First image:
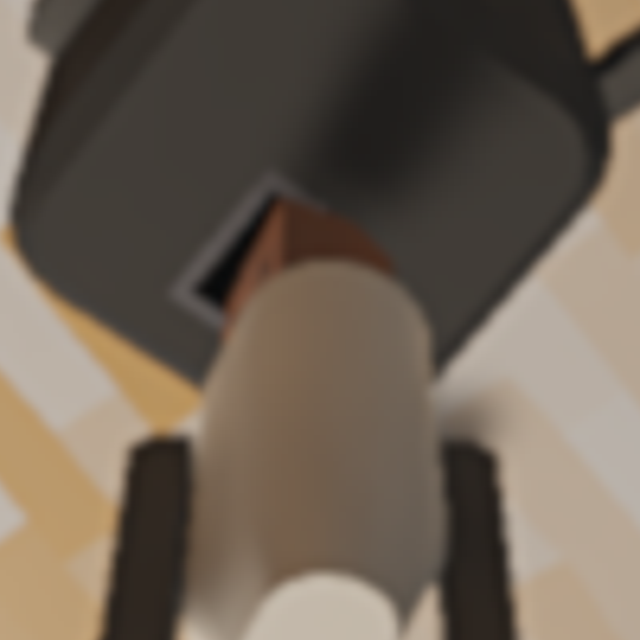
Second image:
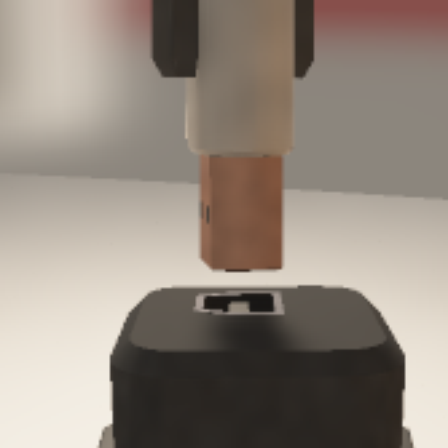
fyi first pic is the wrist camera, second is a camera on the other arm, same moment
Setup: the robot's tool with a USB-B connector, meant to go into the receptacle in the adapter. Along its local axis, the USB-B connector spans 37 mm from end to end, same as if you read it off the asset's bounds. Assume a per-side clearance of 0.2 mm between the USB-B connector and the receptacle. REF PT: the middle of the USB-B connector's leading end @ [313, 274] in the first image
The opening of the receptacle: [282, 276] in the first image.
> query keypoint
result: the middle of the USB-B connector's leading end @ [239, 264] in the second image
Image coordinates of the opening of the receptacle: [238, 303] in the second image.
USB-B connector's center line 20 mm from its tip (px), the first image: [313, 454]
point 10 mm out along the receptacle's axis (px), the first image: [280, 356]
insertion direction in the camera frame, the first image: [0.00, -0.34, 0.94]
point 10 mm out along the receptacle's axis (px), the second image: [238, 213]
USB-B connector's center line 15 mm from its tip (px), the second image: [239, 122]
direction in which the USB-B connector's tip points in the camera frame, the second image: [0.00, 0.98, 0.19]
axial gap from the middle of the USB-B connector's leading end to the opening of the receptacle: 5.0 mm
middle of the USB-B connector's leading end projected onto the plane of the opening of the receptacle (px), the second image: [239, 310]
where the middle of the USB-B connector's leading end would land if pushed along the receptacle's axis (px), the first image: [313, 237]

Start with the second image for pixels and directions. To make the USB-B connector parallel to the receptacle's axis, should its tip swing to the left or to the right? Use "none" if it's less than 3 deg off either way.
none

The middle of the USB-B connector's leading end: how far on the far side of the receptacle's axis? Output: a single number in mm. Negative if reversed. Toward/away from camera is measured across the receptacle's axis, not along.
-3.2

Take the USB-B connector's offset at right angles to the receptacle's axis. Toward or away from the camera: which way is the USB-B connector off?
Toward the camera

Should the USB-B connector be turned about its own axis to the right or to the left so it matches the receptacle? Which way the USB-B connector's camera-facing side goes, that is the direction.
left

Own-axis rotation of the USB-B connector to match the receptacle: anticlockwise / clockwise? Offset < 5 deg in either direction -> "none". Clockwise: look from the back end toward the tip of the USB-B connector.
clockwise
